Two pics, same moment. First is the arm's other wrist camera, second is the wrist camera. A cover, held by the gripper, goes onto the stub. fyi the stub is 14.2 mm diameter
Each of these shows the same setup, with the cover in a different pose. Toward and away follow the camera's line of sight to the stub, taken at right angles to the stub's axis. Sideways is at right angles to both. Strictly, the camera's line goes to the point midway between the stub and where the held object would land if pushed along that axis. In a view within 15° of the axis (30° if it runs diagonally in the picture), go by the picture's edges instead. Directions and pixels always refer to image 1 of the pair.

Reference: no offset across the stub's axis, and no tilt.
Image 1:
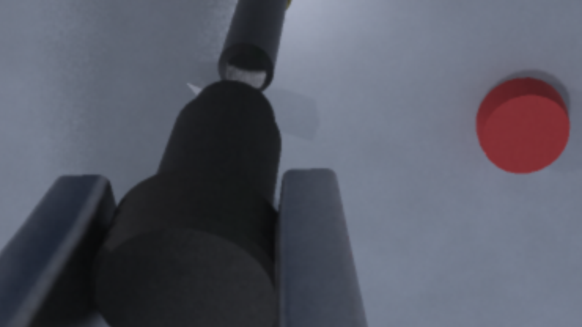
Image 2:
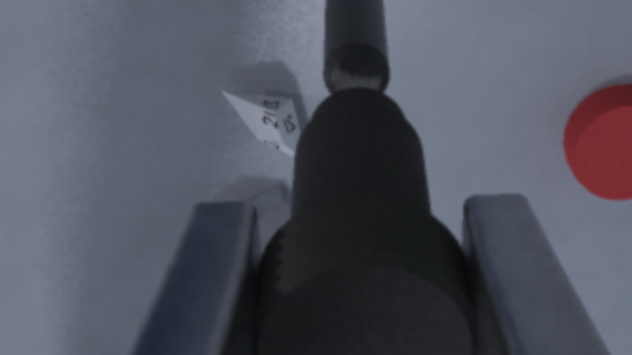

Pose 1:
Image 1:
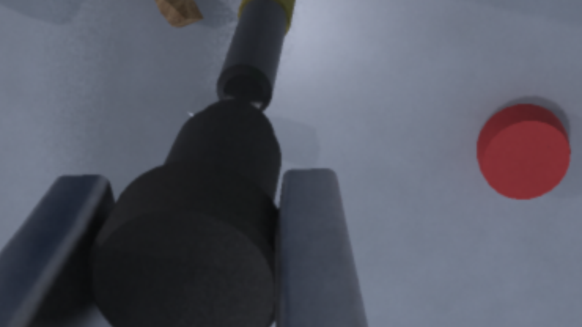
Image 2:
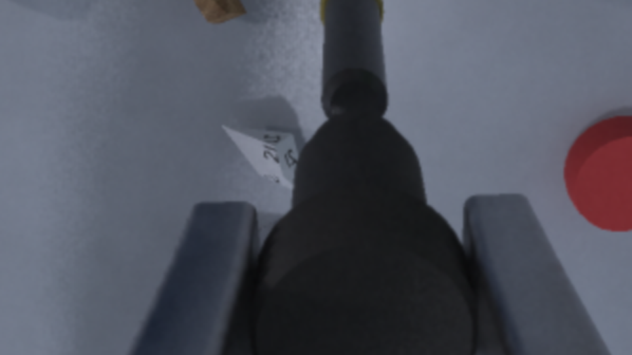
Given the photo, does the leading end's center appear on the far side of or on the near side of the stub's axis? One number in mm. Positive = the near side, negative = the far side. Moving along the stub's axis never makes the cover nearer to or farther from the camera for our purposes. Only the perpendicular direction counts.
-2
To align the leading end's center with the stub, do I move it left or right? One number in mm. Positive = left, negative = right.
1
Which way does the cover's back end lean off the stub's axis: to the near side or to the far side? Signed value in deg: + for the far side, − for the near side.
-4
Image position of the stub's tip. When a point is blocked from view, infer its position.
[243, 94]

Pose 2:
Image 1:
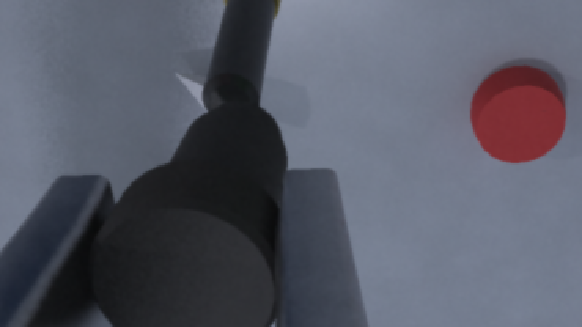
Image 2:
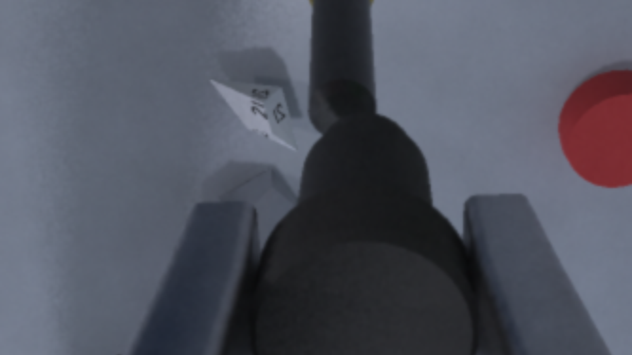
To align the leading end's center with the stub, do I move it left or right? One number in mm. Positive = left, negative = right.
4
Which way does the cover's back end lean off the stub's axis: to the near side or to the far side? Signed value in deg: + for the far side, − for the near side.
-10
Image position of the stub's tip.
[230, 103]
